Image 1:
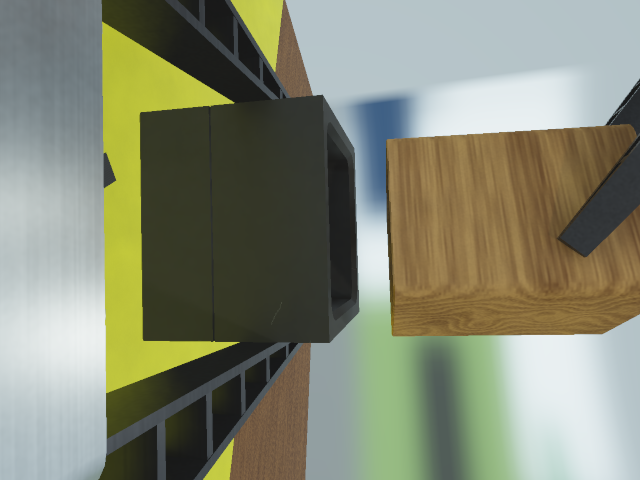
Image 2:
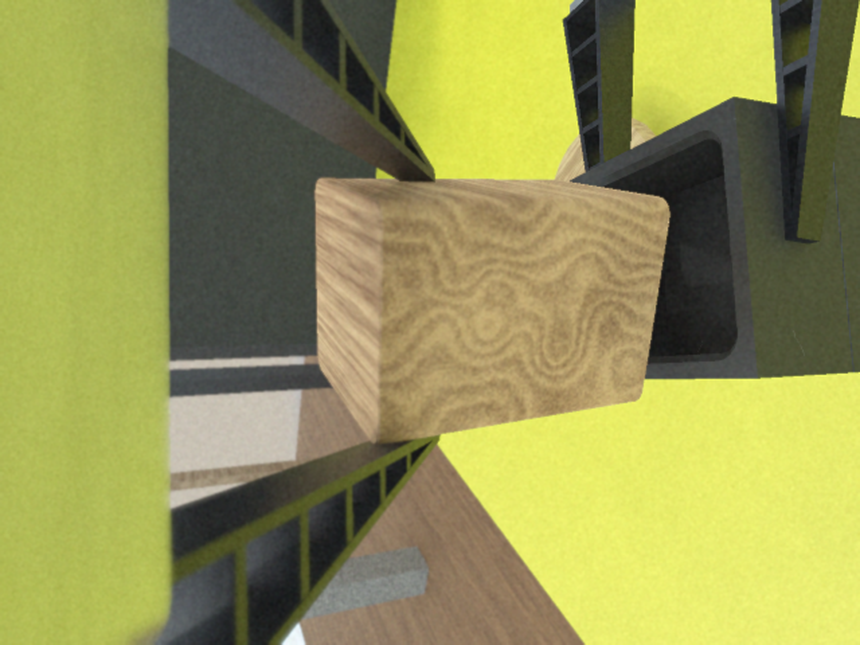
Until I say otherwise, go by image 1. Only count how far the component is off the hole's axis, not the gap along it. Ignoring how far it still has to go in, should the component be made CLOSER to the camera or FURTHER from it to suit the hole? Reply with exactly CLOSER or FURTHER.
CLOSER
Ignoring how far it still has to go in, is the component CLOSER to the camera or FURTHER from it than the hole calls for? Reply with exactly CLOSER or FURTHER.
FURTHER
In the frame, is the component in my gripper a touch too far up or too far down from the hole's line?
down
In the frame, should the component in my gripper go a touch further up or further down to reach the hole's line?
up
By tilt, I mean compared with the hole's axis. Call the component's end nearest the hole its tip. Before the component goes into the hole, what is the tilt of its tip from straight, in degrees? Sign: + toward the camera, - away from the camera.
+4°
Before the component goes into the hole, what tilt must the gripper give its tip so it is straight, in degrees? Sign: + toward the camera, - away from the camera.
-4°
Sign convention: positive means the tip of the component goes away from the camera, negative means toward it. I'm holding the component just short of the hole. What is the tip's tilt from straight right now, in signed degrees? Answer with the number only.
-4
